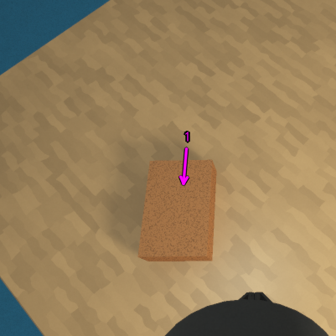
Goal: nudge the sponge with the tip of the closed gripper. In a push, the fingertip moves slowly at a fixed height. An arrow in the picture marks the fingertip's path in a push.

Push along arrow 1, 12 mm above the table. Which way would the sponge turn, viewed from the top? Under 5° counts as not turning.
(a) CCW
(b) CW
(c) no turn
c
